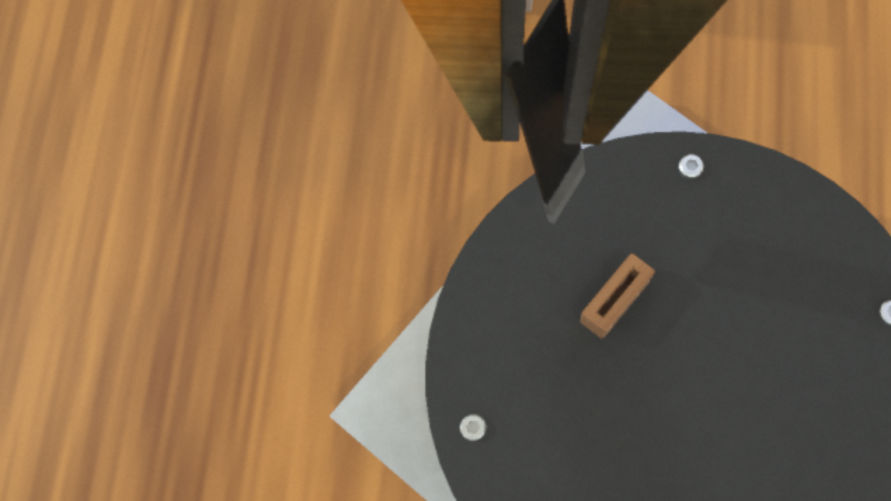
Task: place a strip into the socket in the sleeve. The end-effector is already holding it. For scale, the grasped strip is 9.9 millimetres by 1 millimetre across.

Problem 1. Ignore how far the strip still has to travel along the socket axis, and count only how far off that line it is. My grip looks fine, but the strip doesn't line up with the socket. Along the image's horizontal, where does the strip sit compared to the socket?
To the left of it.
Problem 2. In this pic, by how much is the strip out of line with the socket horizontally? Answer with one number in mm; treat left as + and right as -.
+12 mm
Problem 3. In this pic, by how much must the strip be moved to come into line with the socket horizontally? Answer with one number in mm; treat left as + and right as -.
-12 mm
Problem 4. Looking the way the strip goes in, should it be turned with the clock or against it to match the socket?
With it
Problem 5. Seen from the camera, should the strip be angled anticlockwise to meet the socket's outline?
No
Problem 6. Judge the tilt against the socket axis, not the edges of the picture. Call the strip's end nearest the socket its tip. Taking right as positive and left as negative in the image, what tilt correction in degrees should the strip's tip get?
-5°
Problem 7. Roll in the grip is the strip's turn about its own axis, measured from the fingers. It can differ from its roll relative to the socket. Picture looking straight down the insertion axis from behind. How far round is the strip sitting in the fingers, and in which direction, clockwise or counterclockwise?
30° clockwise
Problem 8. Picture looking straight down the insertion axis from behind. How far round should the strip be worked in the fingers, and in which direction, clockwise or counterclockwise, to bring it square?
30° counterclockwise
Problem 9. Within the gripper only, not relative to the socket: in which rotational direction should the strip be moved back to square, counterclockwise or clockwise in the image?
Counterclockwise
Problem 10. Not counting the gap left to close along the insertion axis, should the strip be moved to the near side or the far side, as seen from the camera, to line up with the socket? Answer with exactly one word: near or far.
near
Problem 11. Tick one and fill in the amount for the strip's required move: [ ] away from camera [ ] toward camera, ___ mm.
Toward camera, 11 mm
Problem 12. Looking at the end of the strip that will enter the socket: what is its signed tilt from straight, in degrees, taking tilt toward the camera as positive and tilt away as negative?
-6°
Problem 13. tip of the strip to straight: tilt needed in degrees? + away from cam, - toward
-6°
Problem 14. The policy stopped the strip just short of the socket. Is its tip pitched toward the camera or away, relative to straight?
Its tip is pitched away from the camera.
